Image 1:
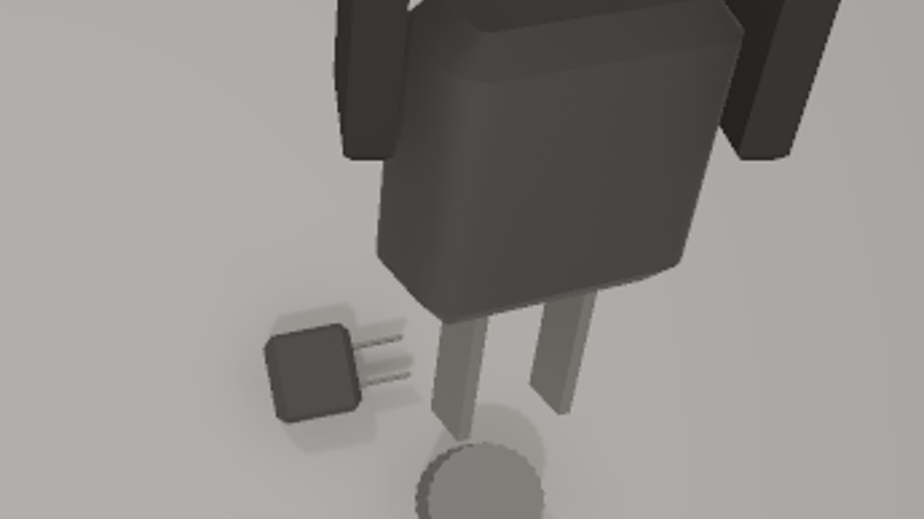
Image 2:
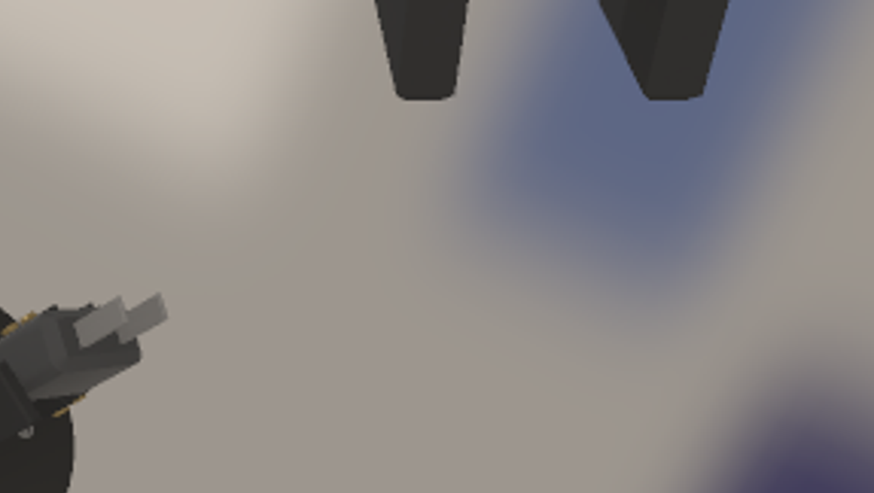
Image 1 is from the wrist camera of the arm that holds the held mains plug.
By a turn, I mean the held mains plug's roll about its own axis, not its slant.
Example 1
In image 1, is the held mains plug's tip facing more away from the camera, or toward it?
Away

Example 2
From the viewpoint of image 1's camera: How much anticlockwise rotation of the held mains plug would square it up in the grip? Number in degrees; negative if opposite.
-21

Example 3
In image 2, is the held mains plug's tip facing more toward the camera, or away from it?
Toward
